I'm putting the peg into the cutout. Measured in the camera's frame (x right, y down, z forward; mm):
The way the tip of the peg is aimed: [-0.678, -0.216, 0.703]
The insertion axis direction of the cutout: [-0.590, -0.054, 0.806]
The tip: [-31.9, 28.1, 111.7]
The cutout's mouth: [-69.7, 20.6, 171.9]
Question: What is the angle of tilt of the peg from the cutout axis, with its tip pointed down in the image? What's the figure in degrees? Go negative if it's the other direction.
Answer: -10
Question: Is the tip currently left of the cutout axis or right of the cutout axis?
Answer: Left
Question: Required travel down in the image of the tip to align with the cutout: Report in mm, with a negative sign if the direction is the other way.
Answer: -3.5
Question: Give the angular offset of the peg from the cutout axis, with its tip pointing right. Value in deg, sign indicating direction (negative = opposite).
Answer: -7
